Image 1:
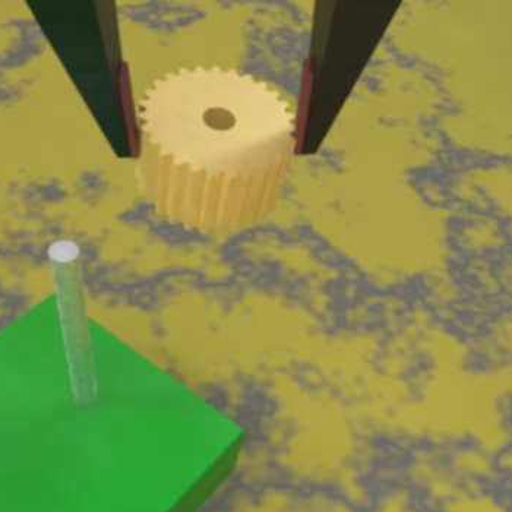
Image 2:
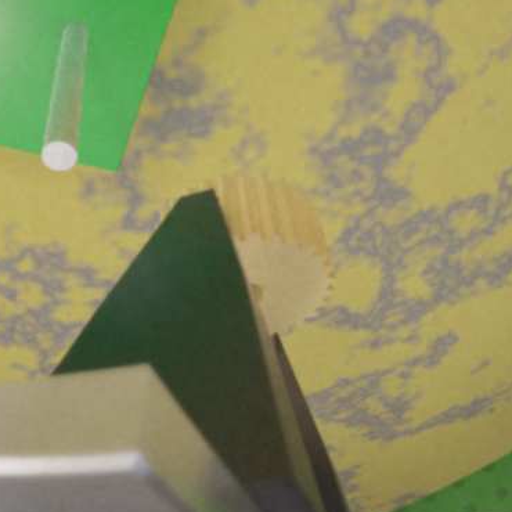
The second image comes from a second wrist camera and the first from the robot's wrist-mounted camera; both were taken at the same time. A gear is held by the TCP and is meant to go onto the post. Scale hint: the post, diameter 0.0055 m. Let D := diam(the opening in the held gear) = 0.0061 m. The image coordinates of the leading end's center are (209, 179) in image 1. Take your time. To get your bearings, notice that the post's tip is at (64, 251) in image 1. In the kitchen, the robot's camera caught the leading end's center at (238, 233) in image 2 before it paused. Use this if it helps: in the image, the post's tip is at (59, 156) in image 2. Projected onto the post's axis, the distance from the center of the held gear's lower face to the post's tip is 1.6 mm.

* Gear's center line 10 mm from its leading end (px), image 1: (216, 136)
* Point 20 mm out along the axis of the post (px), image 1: (49, 149)
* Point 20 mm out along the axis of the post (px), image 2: (50, 246)
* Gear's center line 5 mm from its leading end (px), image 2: (241, 254)
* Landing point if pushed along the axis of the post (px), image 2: (236, 226)
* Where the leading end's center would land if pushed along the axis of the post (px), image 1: (208, 187)
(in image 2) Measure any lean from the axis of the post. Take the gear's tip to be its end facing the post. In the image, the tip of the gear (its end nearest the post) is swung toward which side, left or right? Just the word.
right
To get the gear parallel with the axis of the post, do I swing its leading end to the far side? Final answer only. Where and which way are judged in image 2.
Yes
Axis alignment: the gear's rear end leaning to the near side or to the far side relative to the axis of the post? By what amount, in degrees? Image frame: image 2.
Far side, 3.7°
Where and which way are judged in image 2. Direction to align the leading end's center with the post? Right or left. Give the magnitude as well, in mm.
Left, 28.0 mm
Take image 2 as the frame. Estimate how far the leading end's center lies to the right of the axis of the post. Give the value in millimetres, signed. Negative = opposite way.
28.0
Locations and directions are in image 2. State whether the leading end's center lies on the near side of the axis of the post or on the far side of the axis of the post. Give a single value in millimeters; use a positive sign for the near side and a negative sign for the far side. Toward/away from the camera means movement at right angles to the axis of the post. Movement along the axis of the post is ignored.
-18.7
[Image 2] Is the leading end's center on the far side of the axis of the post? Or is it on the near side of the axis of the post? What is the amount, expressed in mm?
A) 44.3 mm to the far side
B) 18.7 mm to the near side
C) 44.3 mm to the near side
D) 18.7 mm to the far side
D
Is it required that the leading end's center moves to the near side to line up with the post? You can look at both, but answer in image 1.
Yes
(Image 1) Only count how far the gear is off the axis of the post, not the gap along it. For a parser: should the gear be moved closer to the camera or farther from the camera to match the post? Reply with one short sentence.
It should be moved closer to the camera.
